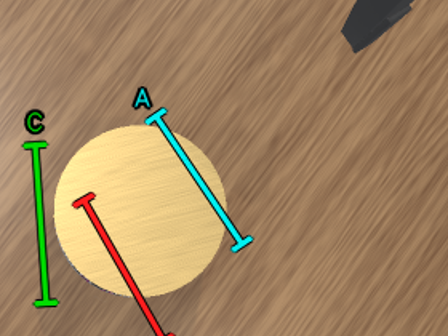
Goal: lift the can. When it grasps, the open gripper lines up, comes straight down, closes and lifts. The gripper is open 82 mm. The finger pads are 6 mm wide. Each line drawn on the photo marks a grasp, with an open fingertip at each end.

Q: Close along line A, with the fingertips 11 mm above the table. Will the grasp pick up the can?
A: No.
